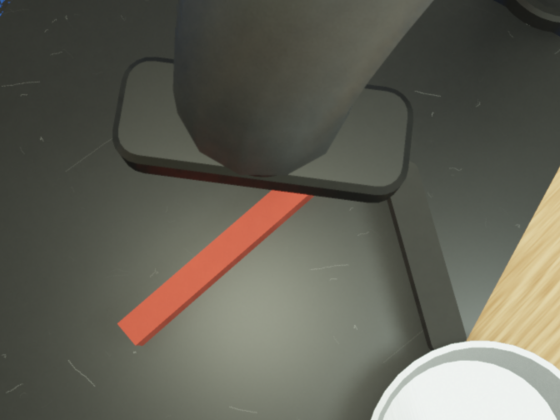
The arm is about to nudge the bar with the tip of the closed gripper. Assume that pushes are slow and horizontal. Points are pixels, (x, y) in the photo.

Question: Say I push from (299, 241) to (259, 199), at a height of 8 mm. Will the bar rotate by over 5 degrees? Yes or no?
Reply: Yes
